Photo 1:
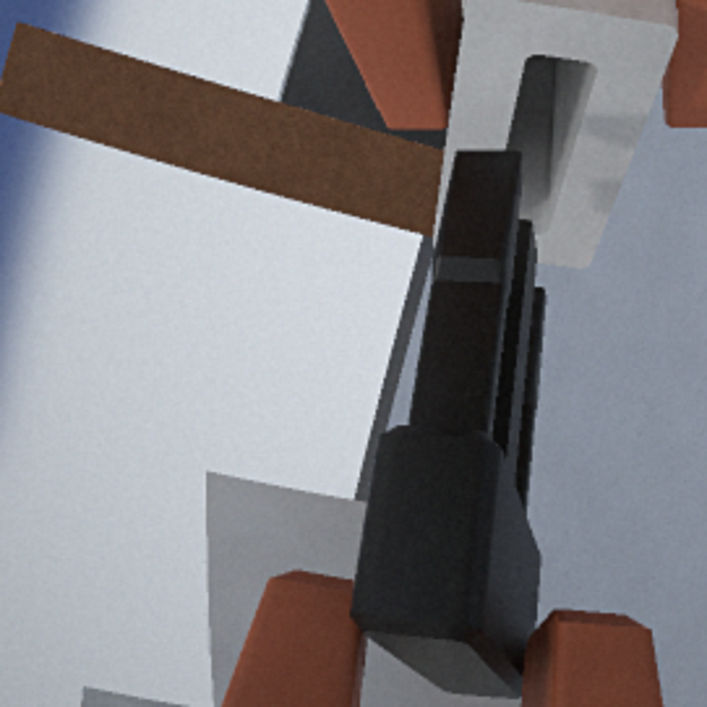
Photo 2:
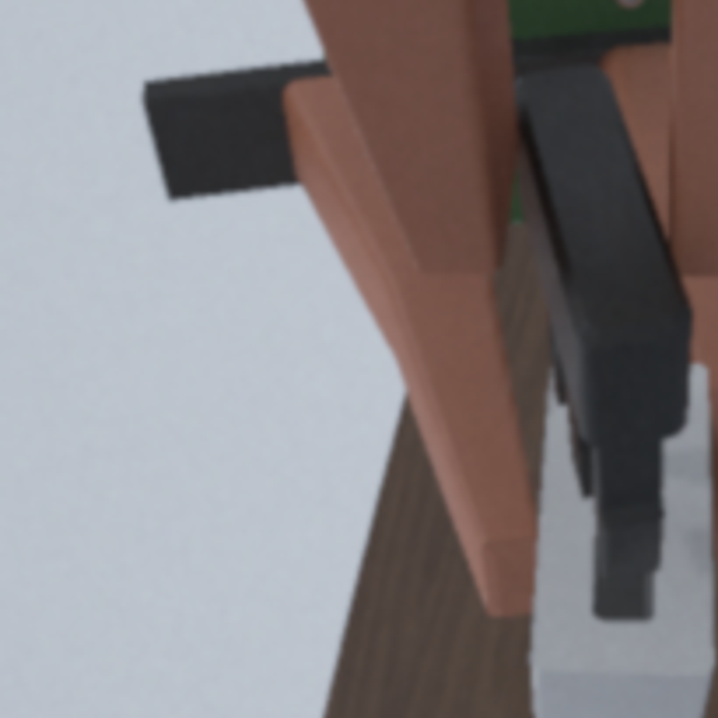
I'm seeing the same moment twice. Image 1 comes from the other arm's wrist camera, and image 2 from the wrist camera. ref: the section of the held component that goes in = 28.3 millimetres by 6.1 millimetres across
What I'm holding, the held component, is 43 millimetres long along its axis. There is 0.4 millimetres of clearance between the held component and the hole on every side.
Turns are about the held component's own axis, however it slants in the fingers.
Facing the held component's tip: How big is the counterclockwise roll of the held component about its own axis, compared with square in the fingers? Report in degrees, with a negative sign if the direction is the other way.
-15
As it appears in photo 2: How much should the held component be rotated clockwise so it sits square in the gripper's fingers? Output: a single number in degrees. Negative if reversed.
15
